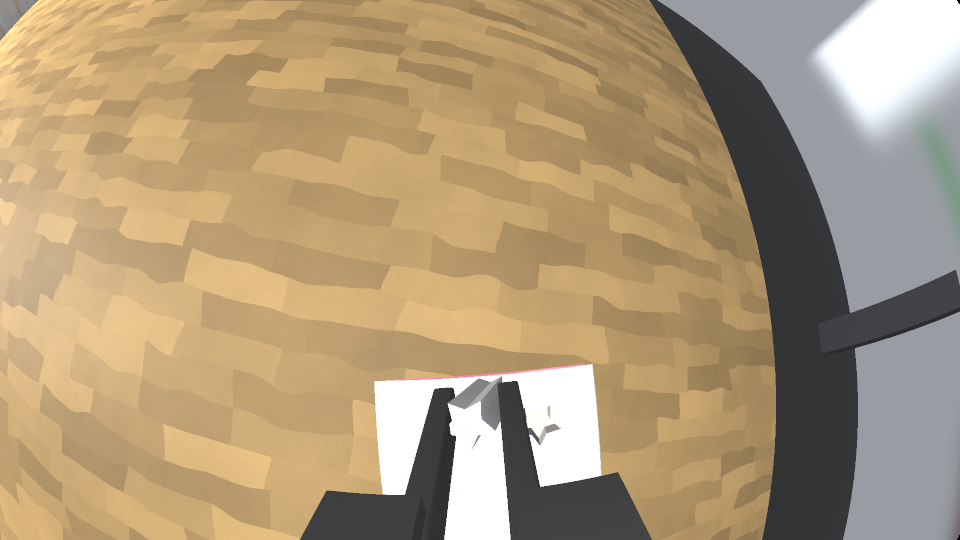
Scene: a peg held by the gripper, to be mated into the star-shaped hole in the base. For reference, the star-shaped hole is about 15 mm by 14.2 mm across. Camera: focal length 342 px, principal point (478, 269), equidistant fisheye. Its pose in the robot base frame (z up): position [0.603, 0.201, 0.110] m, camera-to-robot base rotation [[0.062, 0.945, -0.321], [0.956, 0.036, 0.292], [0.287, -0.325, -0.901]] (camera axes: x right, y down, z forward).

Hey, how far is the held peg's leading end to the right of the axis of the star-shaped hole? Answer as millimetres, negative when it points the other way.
-14.4

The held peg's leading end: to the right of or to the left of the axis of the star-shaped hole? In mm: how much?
14.4 mm left

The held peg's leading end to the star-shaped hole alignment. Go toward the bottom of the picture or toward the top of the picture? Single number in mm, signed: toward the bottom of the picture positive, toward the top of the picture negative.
12.0

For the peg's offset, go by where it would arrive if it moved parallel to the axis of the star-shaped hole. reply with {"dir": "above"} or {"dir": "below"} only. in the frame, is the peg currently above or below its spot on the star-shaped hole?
{"dir": "above"}

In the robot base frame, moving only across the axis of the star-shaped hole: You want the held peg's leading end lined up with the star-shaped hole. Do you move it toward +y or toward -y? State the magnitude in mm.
12.4 mm +y

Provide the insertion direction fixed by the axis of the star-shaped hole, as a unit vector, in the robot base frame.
[0.00, 0.42, -0.91]

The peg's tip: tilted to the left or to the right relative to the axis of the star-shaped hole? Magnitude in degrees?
4 degrees right

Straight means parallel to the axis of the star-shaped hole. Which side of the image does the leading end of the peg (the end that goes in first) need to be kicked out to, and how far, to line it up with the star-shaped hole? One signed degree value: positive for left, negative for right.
4°

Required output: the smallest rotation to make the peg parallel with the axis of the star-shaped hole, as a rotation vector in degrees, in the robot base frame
[-5, -9, -4]

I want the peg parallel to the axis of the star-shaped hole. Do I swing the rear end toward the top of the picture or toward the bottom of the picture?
up

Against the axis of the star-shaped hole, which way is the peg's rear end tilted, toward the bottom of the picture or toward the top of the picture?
down

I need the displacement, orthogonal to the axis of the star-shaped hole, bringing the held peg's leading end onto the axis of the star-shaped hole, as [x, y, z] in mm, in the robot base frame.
[12.9, 12.4, 5.7]

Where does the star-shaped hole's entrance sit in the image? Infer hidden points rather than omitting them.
(538, 424)

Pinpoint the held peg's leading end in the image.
(492, 392)

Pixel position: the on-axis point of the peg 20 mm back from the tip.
(479, 409)

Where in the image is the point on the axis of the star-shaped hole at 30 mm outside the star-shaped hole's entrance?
(542, 440)

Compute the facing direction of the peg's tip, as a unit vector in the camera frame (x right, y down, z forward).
[0.21, 0.13, 0.97]

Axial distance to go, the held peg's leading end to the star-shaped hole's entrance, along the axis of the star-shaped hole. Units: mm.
Unclear from nearly end-on: about 9 to 23 mm. A look from the side would settle it.

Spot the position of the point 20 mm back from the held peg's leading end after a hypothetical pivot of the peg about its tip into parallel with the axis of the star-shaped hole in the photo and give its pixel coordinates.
(484, 396)

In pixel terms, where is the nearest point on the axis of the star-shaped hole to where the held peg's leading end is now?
(539, 430)

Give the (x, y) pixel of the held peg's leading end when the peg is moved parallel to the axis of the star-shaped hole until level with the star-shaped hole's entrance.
(496, 391)
